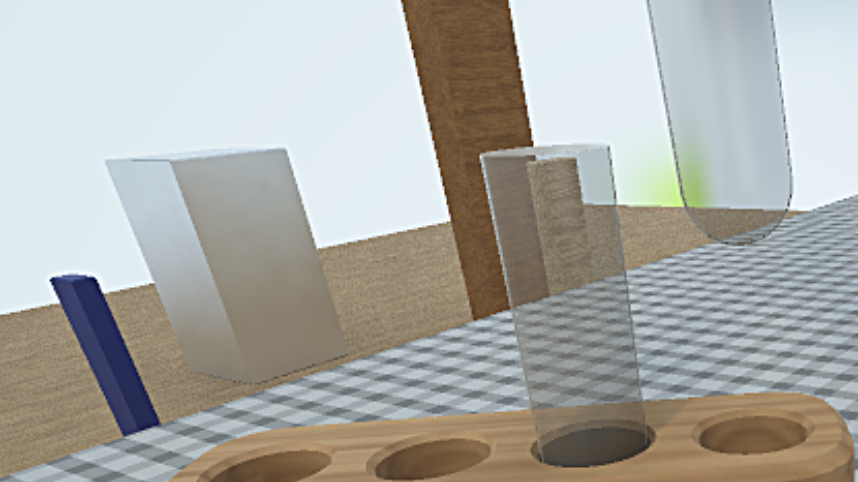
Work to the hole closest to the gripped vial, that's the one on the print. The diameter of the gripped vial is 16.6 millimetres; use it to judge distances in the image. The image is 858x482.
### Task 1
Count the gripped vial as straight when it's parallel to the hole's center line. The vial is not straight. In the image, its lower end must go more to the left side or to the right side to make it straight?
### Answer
left
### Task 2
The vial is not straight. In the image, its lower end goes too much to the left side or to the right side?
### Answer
right
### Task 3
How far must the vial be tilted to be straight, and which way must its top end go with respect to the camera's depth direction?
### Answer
3 degrees, top end toward the camera
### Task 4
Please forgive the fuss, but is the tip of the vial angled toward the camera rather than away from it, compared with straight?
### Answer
Yes
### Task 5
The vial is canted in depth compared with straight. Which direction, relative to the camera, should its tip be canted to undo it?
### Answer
Away from the camera
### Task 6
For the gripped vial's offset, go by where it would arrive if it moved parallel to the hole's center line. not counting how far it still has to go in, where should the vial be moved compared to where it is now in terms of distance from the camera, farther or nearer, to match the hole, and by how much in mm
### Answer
nearer, 10.4 mm
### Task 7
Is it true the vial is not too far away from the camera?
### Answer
No
